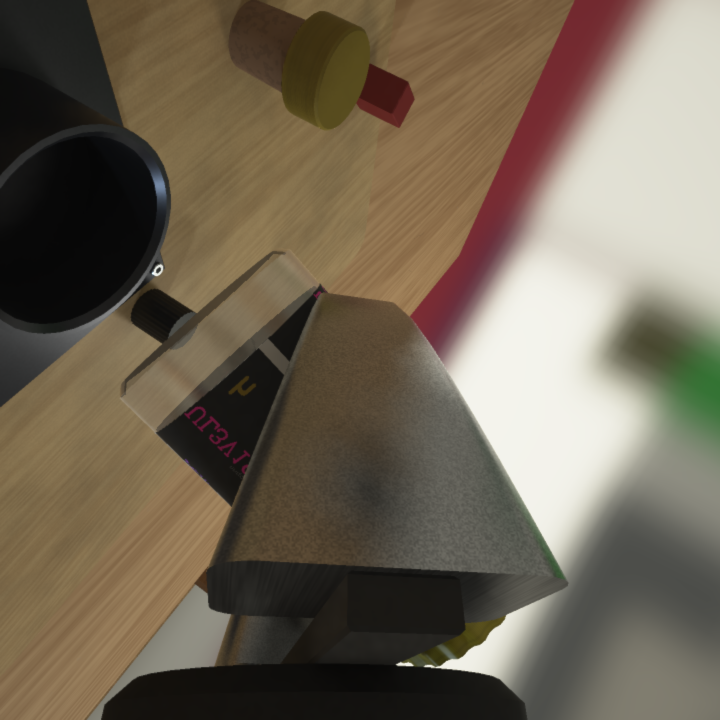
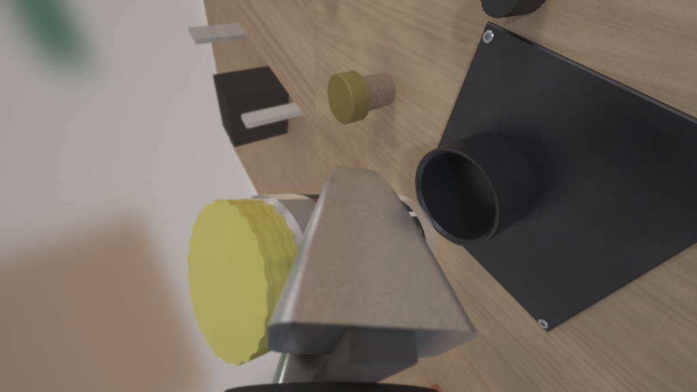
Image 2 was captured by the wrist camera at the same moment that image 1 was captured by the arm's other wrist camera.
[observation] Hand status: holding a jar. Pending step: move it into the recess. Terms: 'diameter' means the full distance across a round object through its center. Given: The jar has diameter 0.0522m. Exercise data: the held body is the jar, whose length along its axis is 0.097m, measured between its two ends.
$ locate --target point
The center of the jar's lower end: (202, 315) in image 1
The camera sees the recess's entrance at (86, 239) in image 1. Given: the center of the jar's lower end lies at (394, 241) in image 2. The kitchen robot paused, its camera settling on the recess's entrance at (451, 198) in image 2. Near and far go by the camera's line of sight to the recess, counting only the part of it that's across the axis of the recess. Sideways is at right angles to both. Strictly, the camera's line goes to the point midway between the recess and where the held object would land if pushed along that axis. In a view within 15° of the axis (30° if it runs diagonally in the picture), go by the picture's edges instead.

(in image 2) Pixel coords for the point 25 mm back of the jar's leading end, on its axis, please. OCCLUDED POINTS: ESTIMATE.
(365, 247)
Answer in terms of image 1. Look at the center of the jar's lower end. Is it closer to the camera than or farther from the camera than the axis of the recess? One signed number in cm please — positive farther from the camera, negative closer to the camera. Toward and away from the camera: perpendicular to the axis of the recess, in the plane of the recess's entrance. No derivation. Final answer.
-0.89
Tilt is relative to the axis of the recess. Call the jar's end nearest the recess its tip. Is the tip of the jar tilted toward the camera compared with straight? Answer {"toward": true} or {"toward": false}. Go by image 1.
{"toward": true}
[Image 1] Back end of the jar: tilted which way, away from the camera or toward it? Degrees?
Away from the camera, 25°
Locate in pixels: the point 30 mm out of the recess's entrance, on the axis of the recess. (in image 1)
(170, 293)
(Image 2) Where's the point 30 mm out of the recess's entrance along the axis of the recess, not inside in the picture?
(414, 217)
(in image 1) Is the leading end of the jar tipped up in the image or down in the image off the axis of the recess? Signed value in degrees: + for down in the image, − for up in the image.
-14
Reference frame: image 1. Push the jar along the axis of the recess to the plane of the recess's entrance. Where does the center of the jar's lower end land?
(64, 227)
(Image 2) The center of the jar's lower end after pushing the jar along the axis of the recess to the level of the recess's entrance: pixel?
(451, 211)
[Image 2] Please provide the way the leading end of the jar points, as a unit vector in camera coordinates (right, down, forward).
[0.65, -0.02, 0.76]
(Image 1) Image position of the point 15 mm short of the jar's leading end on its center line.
(245, 361)
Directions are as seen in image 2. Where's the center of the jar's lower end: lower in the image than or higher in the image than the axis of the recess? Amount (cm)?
0.70 cm lower
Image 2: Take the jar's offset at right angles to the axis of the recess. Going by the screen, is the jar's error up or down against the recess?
The error is down on the screen.
